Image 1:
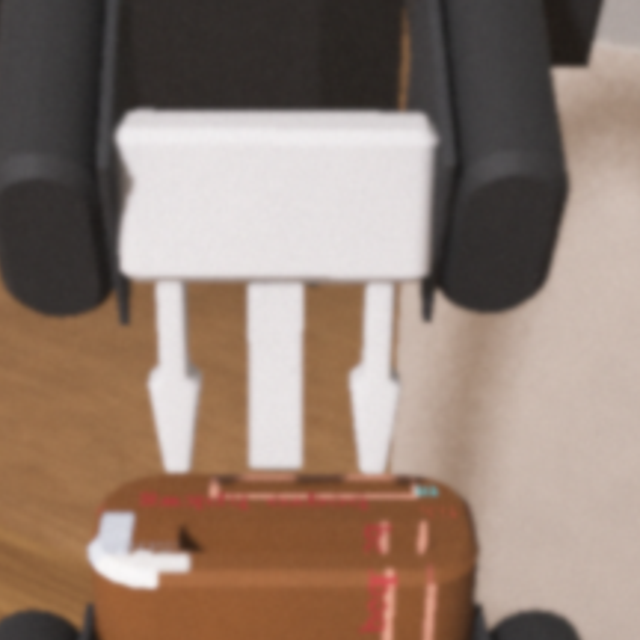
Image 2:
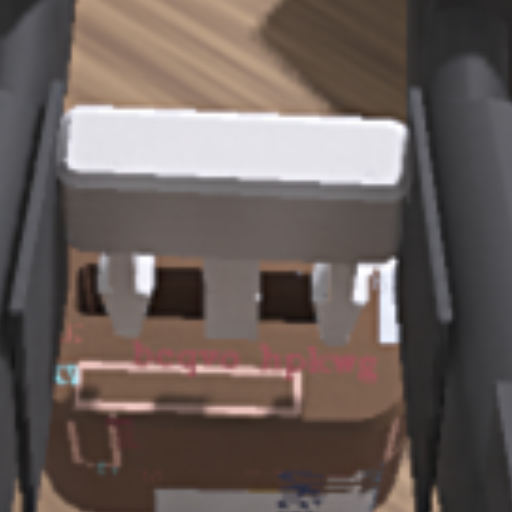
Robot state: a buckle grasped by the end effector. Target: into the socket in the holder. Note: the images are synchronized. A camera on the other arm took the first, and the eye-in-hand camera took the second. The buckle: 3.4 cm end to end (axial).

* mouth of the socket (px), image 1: [305, 536]
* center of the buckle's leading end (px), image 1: [275, 460]
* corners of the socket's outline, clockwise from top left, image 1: [179, 522], [430, 522], [435, 552], [176, 552]
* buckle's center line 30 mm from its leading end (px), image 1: [275, 168]
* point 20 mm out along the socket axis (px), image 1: [307, 356]
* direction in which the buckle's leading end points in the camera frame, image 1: [0.00, 0.83, 0.56]
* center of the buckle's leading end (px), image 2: [232, 319]
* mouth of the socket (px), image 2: [203, 293]
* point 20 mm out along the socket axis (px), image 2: [202, 199]
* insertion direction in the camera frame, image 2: [-0.03, 0.53, 0.85]
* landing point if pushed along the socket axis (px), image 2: [231, 344]
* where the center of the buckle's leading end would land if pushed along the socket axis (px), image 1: [276, 509]

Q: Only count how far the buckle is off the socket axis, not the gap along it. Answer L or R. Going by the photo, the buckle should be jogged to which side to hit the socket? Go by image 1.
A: R

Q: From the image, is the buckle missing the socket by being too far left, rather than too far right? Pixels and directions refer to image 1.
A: Yes

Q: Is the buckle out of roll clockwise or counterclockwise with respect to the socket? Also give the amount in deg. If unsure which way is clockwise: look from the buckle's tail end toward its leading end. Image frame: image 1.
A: clockwise, 1°

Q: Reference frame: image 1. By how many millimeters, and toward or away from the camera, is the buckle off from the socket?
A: 5.4 mm away from the camera.

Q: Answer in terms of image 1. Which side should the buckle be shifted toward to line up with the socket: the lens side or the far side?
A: the lens side

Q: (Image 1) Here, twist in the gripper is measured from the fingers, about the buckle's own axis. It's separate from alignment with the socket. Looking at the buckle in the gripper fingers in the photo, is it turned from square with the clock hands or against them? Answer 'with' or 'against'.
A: with

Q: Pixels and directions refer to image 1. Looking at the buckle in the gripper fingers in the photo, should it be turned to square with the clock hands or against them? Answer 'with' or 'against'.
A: against
